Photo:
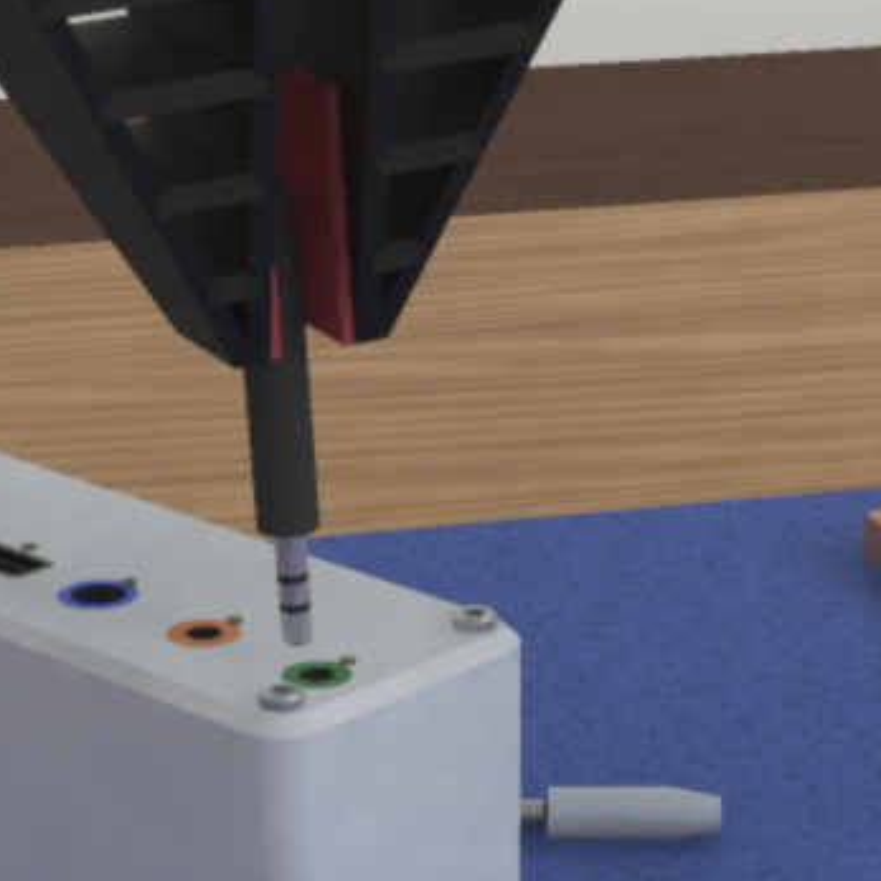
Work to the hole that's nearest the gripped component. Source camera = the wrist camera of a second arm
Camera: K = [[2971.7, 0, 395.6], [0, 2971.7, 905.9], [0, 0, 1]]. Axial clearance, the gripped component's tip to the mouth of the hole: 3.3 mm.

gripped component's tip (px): (297, 642)
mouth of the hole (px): (316, 674)
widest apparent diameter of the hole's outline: 37 px
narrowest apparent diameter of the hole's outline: 14 px
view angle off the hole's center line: 68°
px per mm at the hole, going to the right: 8.8
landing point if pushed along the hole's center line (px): (298, 668)
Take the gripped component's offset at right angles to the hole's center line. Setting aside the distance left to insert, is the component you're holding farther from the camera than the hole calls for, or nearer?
Farther
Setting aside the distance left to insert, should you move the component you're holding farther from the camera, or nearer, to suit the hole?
Nearer
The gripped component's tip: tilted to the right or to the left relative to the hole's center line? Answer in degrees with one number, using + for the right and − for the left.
2
